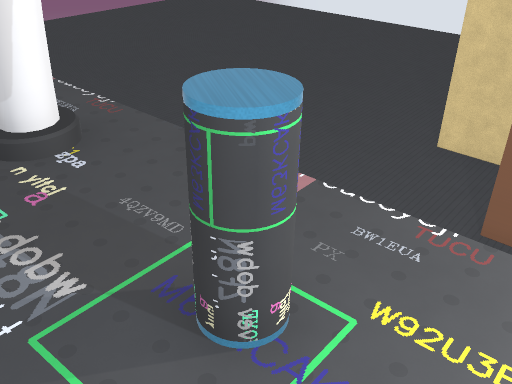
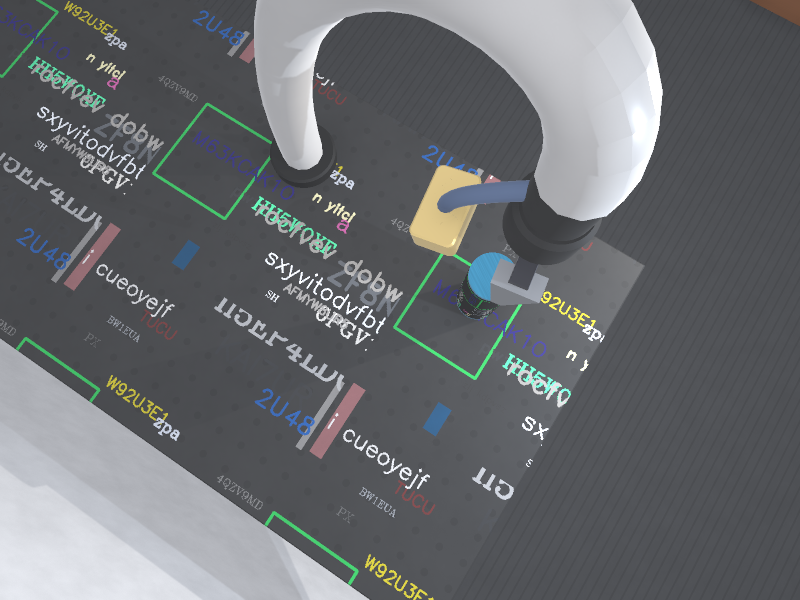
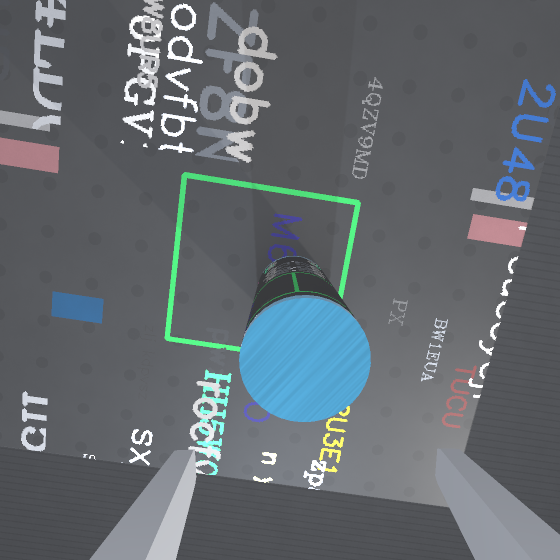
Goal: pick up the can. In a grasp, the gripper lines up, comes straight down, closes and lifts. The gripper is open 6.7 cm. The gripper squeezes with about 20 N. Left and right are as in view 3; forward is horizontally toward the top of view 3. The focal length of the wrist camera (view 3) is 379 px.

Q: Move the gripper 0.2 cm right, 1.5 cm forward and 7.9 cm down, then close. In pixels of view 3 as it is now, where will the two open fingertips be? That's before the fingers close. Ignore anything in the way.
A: (233, 325) and (375, 324)

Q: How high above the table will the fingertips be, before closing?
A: 10.5 cm

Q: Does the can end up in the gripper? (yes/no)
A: yes
